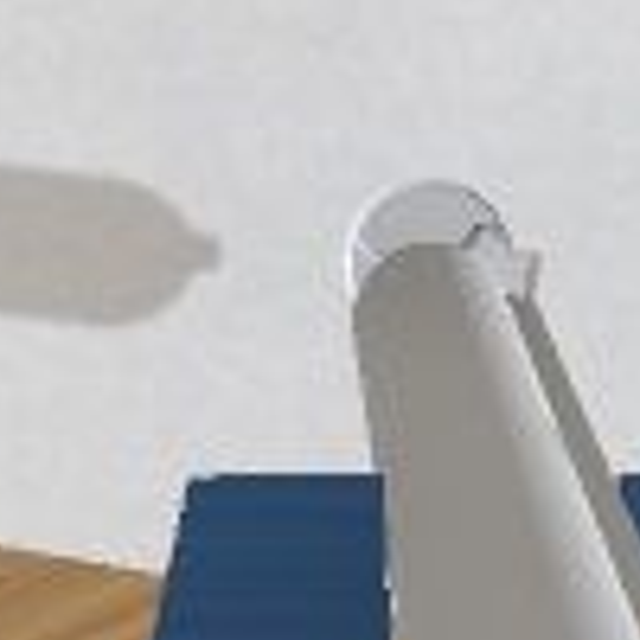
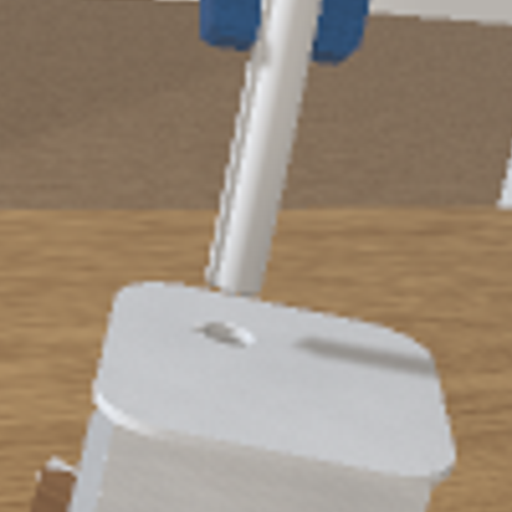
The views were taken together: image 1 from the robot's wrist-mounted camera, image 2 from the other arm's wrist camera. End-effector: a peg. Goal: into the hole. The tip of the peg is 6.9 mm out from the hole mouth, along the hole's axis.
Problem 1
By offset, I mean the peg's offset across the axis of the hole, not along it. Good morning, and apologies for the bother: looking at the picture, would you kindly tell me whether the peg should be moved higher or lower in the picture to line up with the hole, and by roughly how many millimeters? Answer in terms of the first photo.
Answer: Higher, by 1.3 mm
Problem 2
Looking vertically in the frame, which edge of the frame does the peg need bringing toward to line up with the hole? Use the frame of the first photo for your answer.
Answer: The top edge
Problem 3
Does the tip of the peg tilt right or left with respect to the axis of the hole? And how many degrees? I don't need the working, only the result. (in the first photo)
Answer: left, 0.7 degrees
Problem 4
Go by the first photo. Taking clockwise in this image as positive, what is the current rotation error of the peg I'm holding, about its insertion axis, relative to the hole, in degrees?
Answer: -9.9°
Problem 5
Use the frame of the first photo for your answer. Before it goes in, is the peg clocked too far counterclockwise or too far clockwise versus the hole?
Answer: counterclockwise
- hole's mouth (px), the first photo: [429, 263]
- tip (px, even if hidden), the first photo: [429, 318]
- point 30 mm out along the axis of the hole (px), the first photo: [458, 395]
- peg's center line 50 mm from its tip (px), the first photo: [509, 613]
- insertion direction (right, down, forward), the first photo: [0.01, -0.06, 1.00]
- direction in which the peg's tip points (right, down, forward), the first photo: [0.00, -0.06, 1.00]
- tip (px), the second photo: [237, 287]
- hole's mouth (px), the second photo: [227, 333]
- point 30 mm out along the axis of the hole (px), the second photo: [270, 141]
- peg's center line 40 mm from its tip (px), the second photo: [291, 24]
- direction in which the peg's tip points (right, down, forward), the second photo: [-0.14, 0.92, 0.35]
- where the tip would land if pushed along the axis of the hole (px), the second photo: [227, 330]
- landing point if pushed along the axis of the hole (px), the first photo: [424, 290]
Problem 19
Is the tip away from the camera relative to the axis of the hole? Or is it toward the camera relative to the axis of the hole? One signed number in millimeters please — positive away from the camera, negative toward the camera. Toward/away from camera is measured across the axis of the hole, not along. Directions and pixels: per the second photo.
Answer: 1.3
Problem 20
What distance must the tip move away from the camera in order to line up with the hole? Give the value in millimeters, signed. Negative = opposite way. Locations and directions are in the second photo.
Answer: -1.3
